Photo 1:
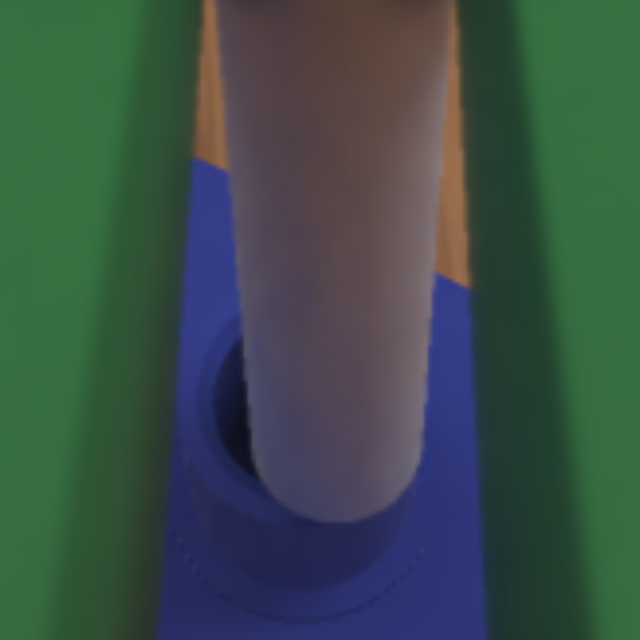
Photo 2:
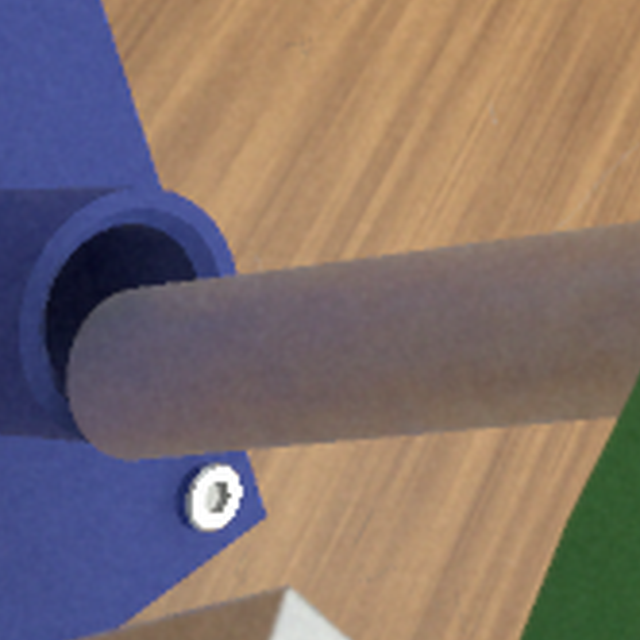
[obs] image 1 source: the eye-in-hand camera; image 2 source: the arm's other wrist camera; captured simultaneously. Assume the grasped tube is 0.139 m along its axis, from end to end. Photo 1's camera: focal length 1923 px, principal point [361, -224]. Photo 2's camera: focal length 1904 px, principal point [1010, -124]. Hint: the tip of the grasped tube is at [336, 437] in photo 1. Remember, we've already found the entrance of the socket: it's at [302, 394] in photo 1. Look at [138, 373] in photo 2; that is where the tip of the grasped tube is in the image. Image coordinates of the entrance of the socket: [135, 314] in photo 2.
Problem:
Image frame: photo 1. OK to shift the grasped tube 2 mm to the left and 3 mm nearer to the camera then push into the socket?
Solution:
No. That move goes the wrong way. Tilt the grasped tube's back end 8° nearer to the camera, pivoting on its tip. Move the grasped tube 2 mm to the left and 3 mm further from the camera. Then guide it straight in.
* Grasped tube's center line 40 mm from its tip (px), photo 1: [334, 111]
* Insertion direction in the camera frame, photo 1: [-0.02, 0.57, 0.82]
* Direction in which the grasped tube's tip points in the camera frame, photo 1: [-0.01, 0.68, 0.73]
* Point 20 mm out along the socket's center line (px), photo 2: [341, 322]
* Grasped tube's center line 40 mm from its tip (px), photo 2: [619, 319]
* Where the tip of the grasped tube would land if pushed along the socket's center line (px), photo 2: [129, 372]
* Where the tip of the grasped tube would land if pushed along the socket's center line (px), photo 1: [336, 441]
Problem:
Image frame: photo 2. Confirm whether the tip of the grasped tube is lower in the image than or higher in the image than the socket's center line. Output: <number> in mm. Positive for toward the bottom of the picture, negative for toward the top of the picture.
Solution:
4
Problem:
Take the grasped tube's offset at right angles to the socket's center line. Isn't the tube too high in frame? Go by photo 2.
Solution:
No
